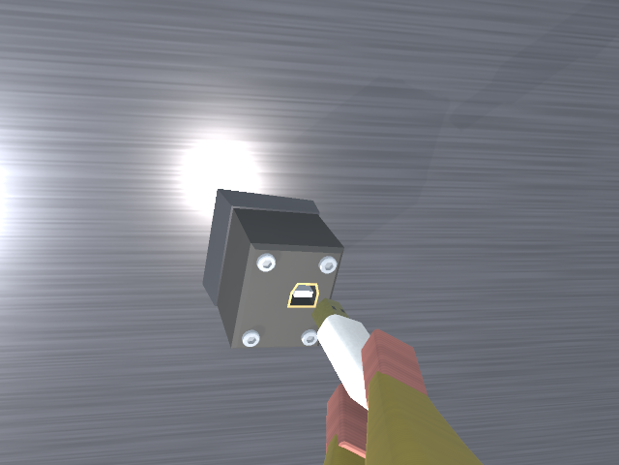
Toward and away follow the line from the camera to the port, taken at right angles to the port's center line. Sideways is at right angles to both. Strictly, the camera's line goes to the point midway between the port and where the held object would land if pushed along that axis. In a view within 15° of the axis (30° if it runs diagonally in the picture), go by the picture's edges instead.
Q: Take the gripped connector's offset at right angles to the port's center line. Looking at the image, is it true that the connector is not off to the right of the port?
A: No
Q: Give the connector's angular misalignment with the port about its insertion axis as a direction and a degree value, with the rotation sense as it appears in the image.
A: clockwise 18 deg
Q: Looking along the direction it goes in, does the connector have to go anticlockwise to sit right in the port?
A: Yes
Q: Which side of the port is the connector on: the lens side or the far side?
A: the far side
